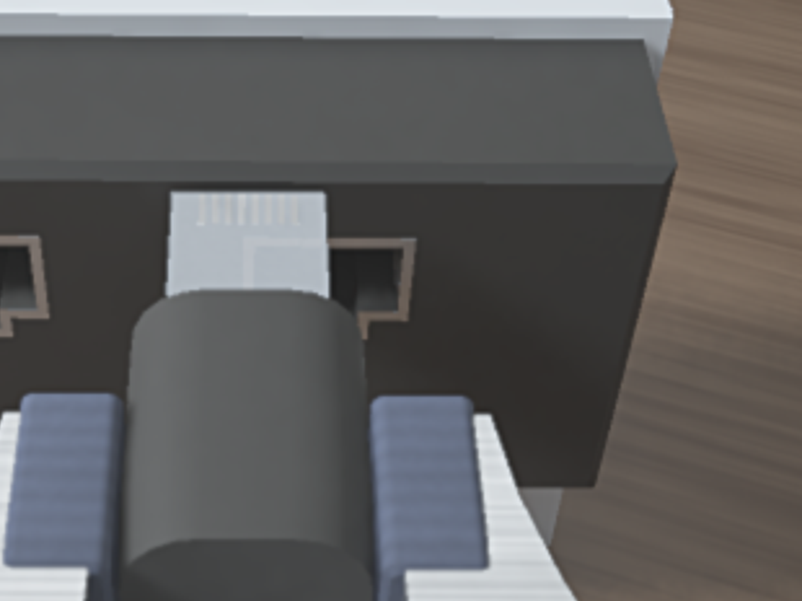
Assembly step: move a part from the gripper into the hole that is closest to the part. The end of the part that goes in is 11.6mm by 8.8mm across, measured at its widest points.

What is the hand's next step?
Shift the part 6.3 mm right and 8.5 mm to the far side. Then guide it straight in.
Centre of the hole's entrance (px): (327, 279)
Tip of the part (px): (248, 224)
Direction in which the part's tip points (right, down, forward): [0.00, -0.76, 0.65]
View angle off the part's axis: 40 deg
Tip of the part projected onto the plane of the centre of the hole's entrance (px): (248, 200)
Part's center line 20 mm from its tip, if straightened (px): (247, 410)
